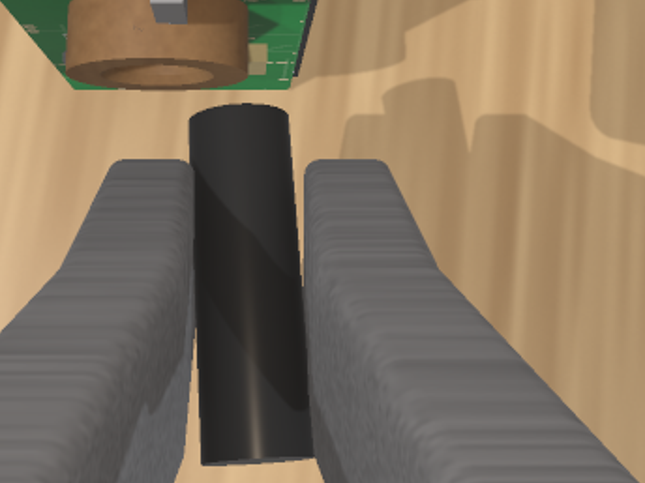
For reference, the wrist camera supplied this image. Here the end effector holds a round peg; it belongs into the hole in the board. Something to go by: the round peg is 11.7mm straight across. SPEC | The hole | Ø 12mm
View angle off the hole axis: 80 deg
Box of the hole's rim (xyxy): [109, 66, 204, 83]

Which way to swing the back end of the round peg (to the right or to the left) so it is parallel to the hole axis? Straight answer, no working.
Left

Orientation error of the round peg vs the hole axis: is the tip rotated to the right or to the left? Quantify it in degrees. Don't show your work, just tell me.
Left, 3 deg
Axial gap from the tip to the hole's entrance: 6.9 mm

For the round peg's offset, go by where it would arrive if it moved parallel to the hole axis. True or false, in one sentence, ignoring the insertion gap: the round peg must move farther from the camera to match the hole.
True, it must move farther from the camera.

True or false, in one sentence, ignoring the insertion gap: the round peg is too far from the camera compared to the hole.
False, it is not too far from the camera.
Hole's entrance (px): x=157, y=75
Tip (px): x=238, y=120
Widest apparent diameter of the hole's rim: 95 px
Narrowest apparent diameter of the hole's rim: 17 px

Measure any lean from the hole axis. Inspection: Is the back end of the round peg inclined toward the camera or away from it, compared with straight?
The back end is inclined 10° toward the camera.

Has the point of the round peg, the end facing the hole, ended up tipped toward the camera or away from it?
Away from it
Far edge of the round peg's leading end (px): x=237, y=135
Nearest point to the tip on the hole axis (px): x=155, y=130
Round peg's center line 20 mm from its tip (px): x=248, y=297
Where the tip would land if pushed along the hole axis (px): x=238, y=61
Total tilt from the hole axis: 11 deg
